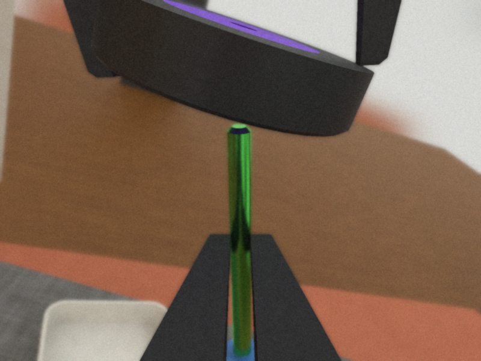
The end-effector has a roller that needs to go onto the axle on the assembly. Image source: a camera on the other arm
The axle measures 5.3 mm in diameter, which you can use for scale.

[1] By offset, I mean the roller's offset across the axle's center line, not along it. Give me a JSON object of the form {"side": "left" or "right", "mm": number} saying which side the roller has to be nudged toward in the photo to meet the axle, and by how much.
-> {"side": "right", "mm": 2}

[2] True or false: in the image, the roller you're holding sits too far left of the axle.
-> True

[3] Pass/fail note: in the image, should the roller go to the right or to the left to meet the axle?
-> To the right

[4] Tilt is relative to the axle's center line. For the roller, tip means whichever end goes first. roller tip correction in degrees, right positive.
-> 18

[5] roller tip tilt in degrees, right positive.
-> -18

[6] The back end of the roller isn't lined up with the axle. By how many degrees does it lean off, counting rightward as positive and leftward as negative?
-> +18°

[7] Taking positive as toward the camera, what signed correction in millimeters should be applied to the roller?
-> -3 mm

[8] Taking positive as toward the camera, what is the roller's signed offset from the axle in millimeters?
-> +3 mm

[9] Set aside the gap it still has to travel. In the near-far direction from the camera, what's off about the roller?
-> It's too near the camera.
